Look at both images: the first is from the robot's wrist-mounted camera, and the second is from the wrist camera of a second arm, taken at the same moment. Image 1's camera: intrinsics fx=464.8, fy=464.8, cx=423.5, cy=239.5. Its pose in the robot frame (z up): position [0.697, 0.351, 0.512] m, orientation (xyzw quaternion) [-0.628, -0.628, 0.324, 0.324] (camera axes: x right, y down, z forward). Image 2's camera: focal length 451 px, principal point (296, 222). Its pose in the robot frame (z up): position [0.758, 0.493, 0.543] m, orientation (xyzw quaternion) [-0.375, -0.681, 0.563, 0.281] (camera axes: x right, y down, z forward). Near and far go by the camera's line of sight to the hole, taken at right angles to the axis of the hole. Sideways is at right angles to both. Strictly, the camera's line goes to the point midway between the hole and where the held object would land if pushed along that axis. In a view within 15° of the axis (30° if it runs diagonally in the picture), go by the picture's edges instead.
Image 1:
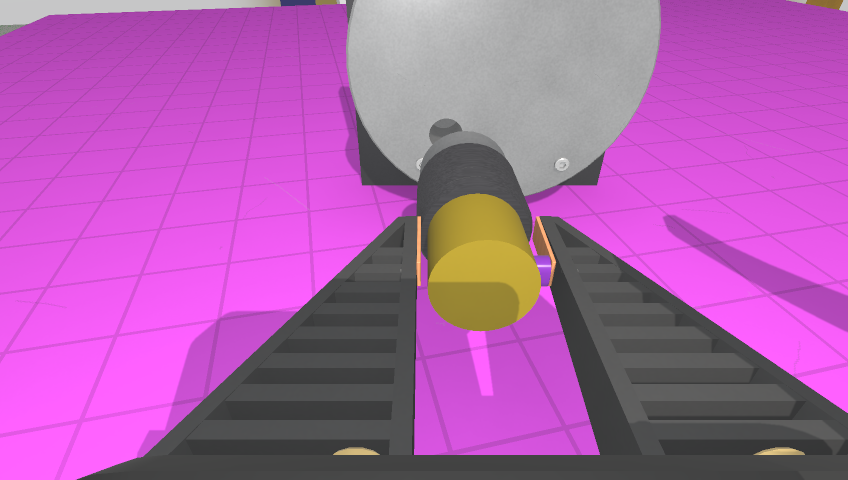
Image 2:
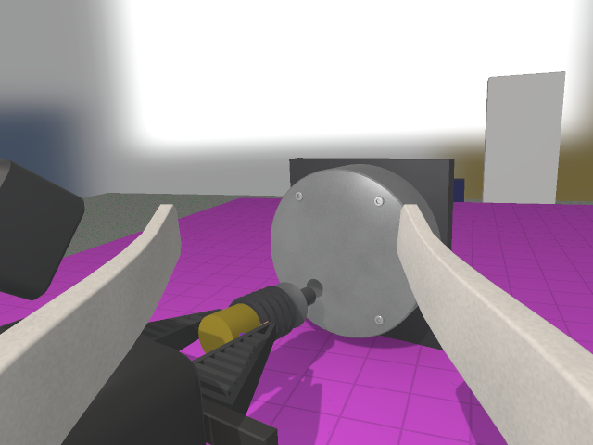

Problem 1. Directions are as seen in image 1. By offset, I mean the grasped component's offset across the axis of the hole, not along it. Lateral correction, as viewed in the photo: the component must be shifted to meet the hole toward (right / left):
Left

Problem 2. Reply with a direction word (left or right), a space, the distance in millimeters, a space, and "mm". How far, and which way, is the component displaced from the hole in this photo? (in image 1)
right 3.8 mm

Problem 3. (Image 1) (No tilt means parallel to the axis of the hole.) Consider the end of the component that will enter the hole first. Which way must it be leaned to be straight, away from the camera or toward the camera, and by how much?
Toward the camera, 4°

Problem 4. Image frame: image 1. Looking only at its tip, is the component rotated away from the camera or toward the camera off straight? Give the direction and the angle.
Away from the camera, 4°
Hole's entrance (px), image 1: (445, 134)
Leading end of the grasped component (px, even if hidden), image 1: (459, 149)
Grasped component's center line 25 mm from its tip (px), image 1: (465, 181)
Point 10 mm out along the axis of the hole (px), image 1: (447, 147)
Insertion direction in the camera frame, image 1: [0.00, -0.58, 0.82]
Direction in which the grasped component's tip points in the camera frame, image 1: [0.00, -0.51, 0.86]
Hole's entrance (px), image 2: (314, 288)
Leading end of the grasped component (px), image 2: (308, 295)
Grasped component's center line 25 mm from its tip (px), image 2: (282, 307)
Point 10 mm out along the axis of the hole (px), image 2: (305, 293)
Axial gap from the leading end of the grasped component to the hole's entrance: 12.2 mm
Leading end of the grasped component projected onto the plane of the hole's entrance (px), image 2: (320, 288)
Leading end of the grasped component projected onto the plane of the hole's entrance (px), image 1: (457, 133)

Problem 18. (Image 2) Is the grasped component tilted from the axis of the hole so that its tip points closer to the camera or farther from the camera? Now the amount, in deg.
2° farther

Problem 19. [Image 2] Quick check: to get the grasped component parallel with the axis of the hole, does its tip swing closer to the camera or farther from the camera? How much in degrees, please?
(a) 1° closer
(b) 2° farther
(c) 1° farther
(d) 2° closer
d
